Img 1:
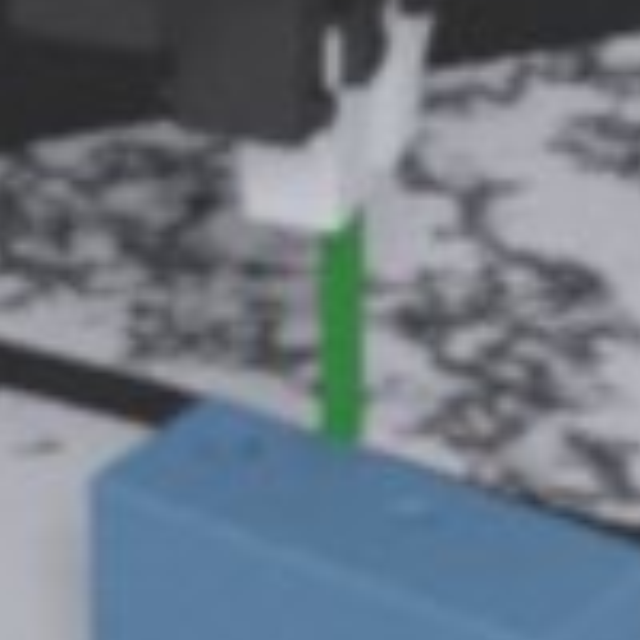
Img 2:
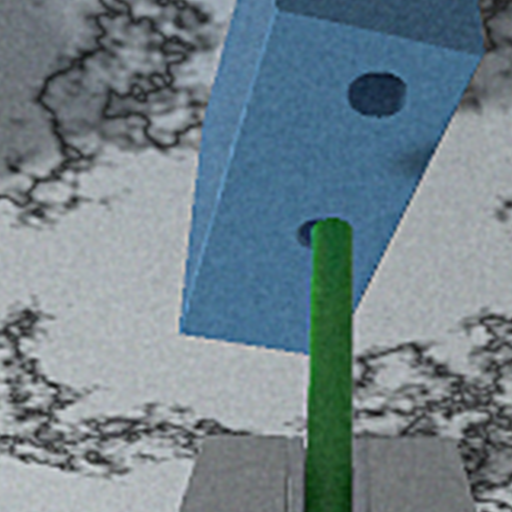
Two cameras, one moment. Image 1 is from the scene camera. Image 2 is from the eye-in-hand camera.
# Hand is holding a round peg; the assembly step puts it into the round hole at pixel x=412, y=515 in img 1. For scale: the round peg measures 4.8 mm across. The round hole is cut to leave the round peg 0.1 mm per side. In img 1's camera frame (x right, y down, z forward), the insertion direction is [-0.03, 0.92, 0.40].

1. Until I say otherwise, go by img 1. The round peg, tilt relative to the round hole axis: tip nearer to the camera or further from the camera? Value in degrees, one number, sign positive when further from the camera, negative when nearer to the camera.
0

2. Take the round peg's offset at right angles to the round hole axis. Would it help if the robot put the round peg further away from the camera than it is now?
No

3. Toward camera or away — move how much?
4.8 mm toward the camera.

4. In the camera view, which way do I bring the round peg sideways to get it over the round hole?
To the right

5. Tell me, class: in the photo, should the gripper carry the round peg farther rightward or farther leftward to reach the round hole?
It should carry it farther rightward.
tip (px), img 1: (341, 434)
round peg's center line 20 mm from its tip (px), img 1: (342, 272)
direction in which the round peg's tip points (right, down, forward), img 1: [-0.03, 0.92, 0.40]
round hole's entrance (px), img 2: (319, 234)
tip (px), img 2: (333, 231)
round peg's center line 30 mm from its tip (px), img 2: (329, 453)
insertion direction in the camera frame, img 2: [0.00, -0.89, 0.46]
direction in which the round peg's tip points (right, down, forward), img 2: [0.00, -0.89, 0.46]
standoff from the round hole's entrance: 7.2 mm
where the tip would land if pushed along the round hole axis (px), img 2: (334, 186)
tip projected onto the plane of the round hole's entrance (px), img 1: (341, 492)
